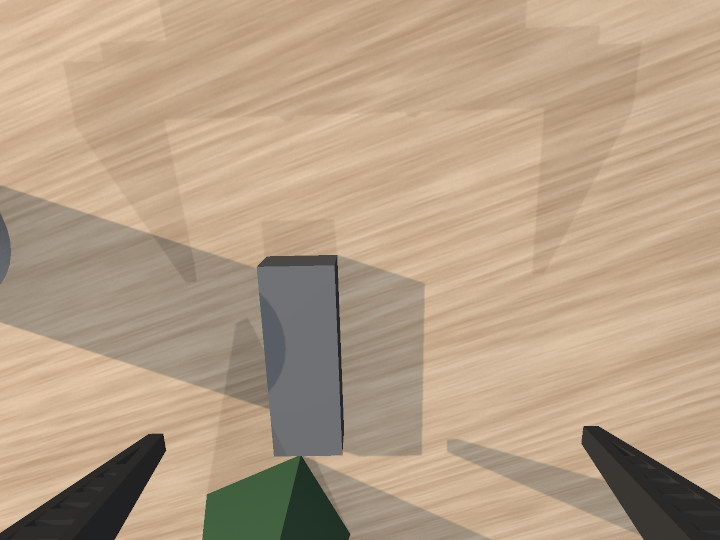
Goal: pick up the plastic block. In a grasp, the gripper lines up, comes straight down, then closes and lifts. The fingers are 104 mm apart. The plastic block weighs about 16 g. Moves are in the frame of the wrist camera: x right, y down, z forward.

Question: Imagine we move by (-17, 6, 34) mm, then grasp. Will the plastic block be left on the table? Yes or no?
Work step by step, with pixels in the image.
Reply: Open fingertips: (160, 417) and (476, 412)
Their height above the table: 8 mm
Way in: clear.
The fingers overlap it by 5 mm from their tips.
Width at the pads: 21 mm
Once gripped, the pads press on it head-on.
Weight: about 16 g
Center of mass: (305, 357), 20 mm horizontally from the middle of where it's gripped
The pads can hold that.
Answer: No

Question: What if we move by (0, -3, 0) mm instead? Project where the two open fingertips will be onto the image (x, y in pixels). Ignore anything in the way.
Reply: (164, 428) and (582, 421)

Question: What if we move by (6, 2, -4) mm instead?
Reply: (183, 457) and (616, 450)

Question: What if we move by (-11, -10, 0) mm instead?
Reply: (119, 402) and (536, 394)

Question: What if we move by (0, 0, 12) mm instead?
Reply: (184, 424) and (559, 418)
